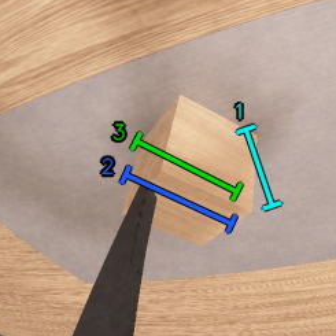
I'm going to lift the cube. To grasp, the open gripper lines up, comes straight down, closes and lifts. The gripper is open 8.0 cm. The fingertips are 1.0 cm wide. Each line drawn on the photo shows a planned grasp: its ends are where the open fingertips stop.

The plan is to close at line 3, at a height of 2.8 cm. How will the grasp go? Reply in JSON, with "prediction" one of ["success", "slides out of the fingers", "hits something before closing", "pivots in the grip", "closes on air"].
{"prediction": "success"}
